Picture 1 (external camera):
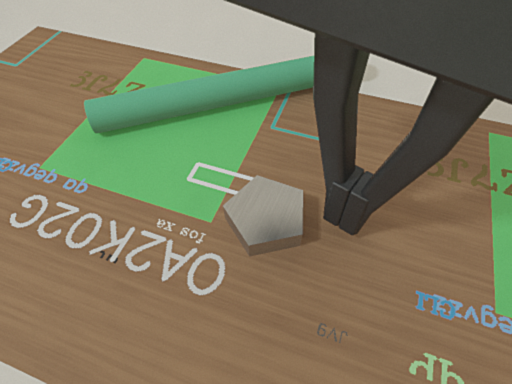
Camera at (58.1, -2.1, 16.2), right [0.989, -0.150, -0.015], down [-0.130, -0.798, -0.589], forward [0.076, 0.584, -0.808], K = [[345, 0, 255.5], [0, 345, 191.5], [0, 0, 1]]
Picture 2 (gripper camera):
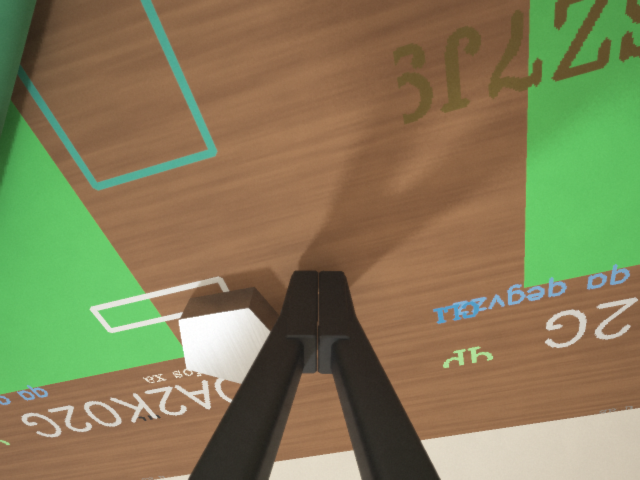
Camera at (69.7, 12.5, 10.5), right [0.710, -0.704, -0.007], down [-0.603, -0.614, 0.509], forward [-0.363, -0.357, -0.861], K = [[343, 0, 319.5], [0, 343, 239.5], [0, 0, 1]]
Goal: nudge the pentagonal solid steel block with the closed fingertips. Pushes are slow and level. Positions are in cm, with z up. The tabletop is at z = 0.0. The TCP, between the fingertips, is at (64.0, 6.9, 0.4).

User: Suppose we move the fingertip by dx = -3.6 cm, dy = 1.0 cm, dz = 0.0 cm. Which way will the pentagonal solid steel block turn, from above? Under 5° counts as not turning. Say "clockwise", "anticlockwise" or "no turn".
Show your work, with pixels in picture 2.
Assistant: The push goes from (318, 287) to (236, 322).
In picture 2, it goes mostly left.
The center of mass is at (234, 337).
The push's line passes above the center of mass.
Pushing left, above the center of mass, turns it counterclockwise.
Answer: anticlockwise
